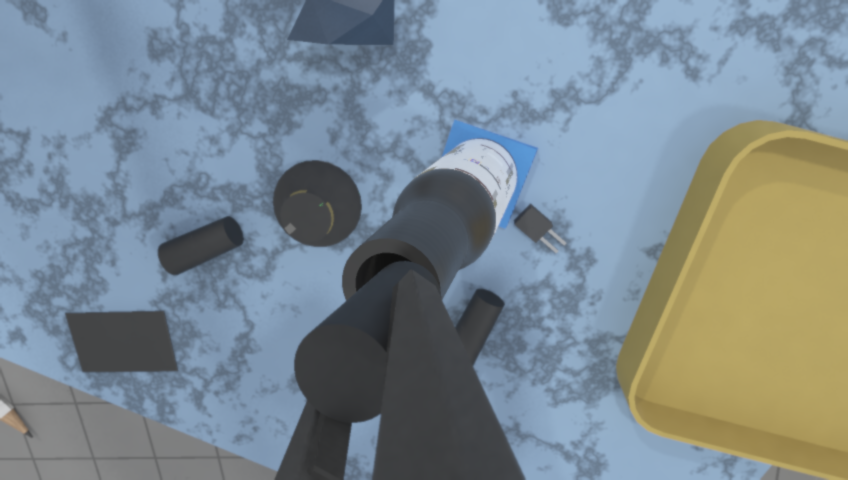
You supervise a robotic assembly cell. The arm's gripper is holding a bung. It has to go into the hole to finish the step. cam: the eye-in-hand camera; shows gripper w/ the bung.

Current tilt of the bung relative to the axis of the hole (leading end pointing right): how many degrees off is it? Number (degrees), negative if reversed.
+0.7

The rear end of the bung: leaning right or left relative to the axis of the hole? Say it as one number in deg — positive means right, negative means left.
-0.7

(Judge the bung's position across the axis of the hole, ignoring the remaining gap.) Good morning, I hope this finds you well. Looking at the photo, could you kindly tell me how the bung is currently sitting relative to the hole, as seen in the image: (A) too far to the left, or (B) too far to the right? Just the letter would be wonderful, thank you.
B

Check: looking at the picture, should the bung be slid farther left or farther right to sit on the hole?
Farther left

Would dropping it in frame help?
Yes

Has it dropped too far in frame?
No

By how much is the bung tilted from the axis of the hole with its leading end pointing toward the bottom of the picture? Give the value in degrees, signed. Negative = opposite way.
+1.6

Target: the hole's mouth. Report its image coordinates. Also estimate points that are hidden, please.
(390, 287)

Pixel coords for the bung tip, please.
(406, 294)

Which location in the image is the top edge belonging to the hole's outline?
(389, 252)

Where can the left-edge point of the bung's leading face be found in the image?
(373, 291)

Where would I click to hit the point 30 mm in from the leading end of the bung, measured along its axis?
(357, 357)

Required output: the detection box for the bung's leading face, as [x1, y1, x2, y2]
[373, 261, 441, 327]

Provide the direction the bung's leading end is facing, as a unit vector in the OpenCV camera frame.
[0.25, -0.26, 0.93]

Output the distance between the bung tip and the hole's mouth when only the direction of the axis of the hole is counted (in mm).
6.5 mm

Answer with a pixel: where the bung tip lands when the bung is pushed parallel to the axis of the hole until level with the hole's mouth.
(414, 284)
